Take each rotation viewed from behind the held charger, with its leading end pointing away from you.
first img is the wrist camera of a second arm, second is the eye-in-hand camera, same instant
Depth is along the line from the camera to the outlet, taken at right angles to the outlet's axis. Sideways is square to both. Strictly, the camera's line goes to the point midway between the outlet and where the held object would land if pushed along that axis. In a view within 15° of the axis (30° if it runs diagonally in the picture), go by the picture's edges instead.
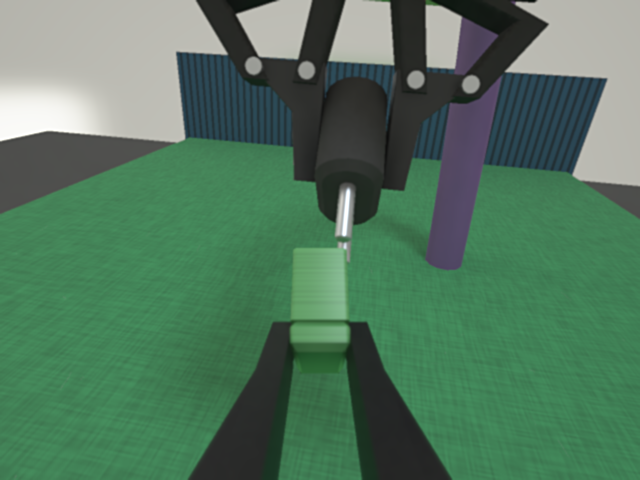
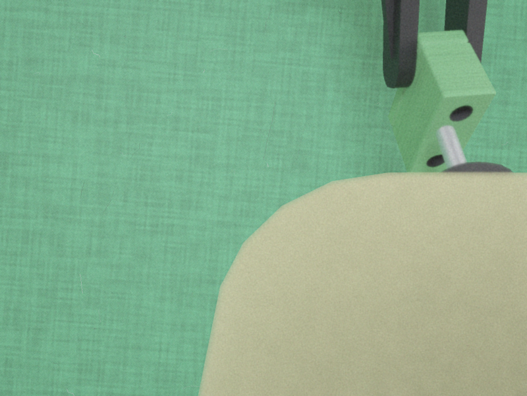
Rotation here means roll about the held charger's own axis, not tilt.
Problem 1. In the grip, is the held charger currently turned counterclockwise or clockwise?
Clockwise

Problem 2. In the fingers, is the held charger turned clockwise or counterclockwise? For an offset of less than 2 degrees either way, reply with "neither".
Clockwise
